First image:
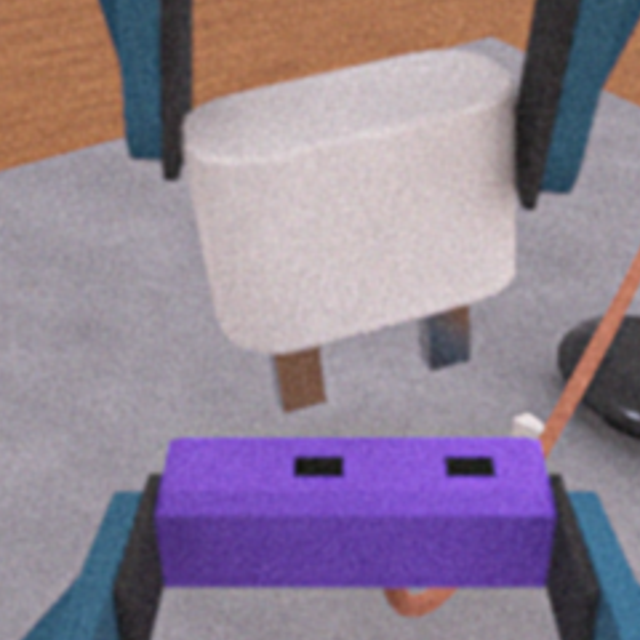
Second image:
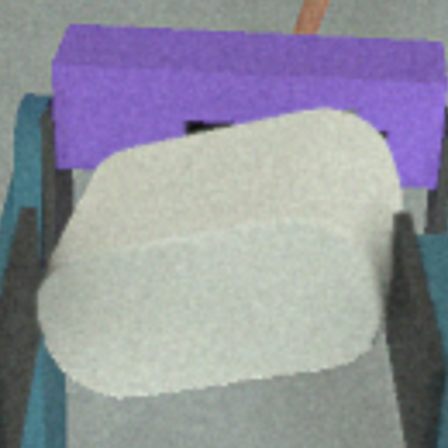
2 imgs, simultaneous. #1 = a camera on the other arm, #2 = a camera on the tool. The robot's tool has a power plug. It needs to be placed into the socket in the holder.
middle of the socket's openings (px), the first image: (394, 466)
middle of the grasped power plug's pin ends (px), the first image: (374, 382)
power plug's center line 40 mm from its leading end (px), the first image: (347, 109)
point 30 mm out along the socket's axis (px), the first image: (400, 284)
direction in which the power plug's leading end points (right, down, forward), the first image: [0.10, 0.75, 0.65]
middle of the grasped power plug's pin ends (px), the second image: (260, 140)
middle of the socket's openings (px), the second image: (284, 141)
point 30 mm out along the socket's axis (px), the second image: (273, 252)
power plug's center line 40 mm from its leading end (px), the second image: (205, 308)
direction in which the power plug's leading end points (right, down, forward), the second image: [0.19, -0.53, 0.82]
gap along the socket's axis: 10.9 mm
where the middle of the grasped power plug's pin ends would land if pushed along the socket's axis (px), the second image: (265, 104)
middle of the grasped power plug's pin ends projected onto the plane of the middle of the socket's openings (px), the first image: (373, 442)
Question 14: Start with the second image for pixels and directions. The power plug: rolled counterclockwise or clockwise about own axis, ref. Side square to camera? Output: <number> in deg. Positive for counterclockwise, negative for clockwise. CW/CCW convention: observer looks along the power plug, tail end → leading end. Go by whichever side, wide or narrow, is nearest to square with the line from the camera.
33.6
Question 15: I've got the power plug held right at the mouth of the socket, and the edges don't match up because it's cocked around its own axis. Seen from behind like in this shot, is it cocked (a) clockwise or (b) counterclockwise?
b
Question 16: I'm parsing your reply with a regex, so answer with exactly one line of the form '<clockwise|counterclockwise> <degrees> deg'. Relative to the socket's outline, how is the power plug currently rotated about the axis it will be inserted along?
counterclockwise 19.3 deg
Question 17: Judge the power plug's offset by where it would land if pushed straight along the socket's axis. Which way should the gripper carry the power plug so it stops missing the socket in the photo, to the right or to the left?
It should carry it to the right.
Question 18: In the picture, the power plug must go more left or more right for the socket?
More right
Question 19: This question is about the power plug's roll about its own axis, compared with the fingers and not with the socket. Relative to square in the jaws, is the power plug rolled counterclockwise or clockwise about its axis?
counterclockwise
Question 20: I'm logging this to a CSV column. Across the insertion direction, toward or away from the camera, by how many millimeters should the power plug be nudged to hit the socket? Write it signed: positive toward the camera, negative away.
-5.6
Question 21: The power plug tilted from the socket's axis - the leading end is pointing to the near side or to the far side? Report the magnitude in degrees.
near side, 1.2°
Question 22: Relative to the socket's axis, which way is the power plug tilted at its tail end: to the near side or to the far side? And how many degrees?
far side, 1.2°
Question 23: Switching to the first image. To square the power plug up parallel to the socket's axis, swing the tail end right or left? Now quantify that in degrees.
right, 5.5°
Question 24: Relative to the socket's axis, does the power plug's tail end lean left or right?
left
